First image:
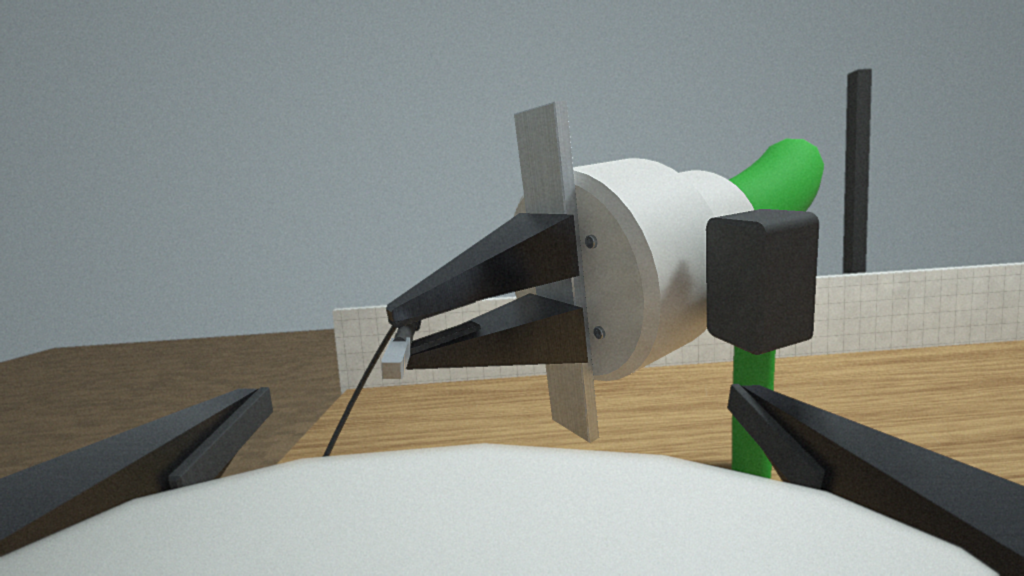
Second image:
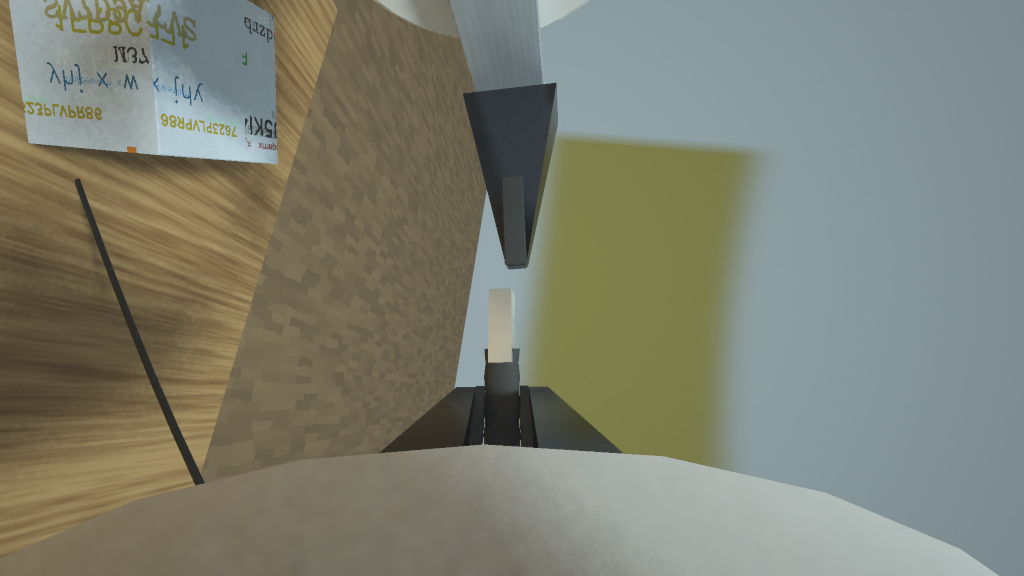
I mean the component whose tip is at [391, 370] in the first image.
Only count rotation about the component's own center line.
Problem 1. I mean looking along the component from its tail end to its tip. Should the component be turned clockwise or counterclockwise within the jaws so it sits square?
Clockwise
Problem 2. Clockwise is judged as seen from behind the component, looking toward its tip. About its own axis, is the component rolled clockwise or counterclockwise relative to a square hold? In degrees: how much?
9.7 degrees counterclockwise
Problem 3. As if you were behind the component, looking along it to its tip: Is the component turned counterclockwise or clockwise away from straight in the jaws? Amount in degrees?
9.7 degrees counterclockwise
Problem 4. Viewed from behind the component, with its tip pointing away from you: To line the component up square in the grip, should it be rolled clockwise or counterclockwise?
Clockwise
